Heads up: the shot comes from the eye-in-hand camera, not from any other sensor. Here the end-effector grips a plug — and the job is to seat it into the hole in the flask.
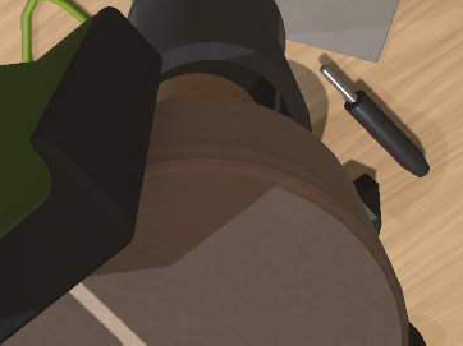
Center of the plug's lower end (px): (197, 136)
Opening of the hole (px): (210, 139)
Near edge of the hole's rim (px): (207, 59)
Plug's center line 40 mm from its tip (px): (200, 333)
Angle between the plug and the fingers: 0.7°
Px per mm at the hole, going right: 5.8
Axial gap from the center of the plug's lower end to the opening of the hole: 4 mm
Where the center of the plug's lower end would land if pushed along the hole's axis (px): (197, 126)
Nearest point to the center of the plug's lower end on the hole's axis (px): (210, 149)
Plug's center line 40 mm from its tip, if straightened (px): (200, 333)

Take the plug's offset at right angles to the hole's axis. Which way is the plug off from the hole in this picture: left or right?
left

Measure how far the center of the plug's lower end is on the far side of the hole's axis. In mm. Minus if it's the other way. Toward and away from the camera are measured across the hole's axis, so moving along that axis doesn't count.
-2

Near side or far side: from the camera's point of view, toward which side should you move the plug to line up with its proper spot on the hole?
Far side
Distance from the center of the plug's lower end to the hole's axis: 3 mm
